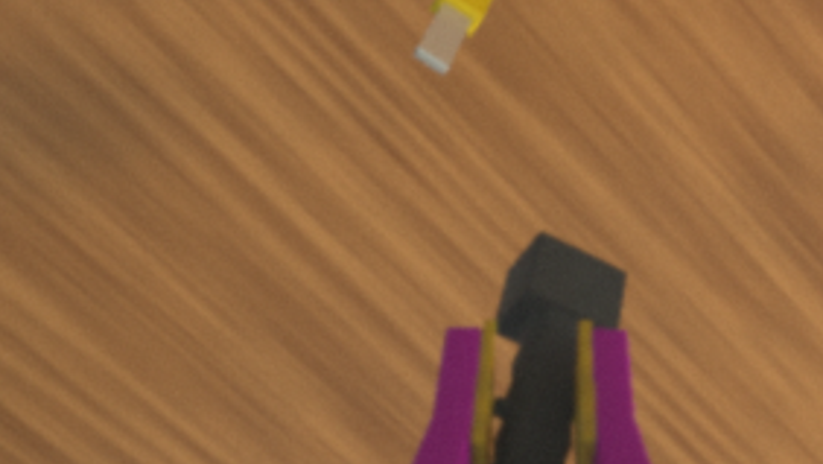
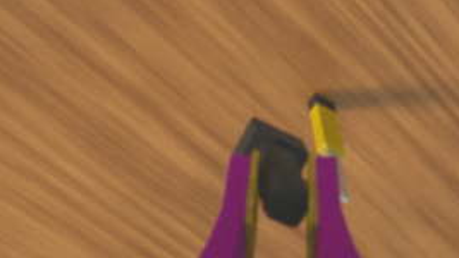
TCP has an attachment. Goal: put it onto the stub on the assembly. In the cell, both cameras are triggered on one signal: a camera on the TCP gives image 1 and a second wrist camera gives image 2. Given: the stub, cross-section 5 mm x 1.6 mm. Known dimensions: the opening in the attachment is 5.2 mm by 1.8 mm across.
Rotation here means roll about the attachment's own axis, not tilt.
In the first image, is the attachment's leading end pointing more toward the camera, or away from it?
away
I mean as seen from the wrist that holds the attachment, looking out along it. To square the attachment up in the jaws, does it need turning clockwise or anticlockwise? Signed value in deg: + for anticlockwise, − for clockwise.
27
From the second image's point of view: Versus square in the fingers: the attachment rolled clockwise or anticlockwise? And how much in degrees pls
clockwise, 27°
